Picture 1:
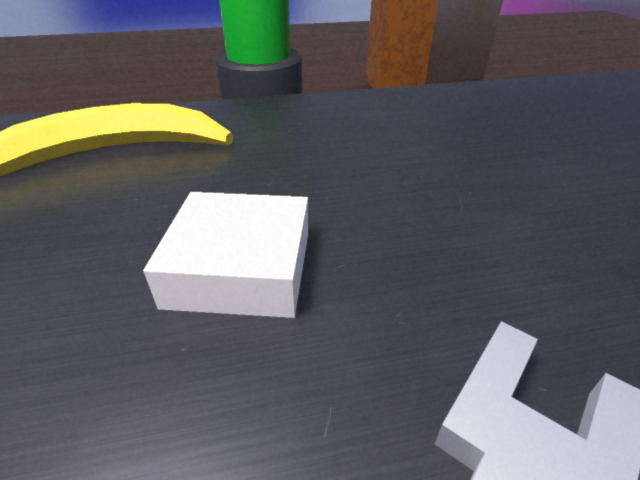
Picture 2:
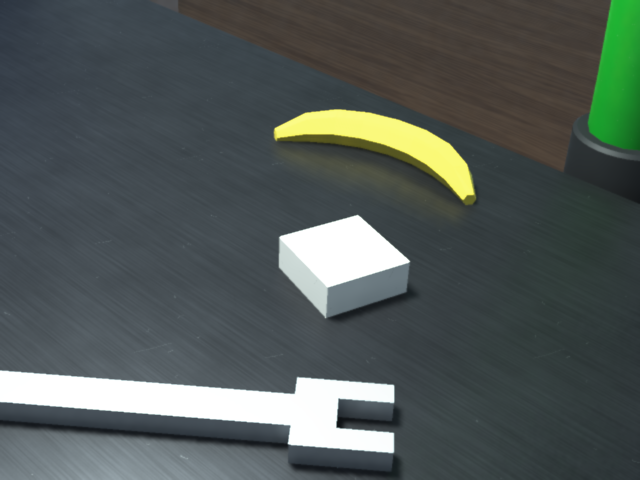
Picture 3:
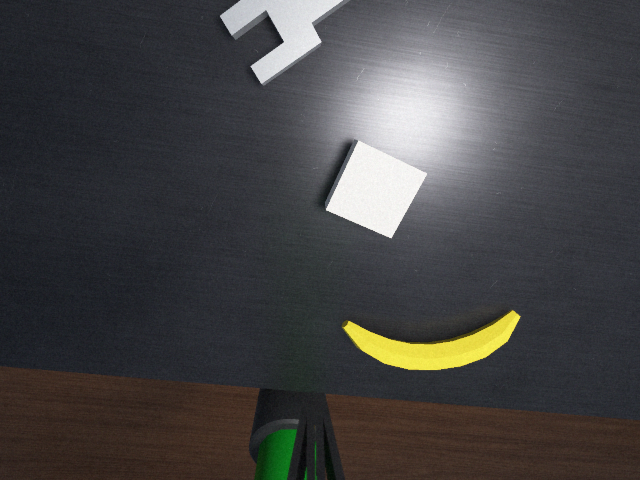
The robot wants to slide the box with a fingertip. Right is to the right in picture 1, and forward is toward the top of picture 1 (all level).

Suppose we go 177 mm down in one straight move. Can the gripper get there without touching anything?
Yes.
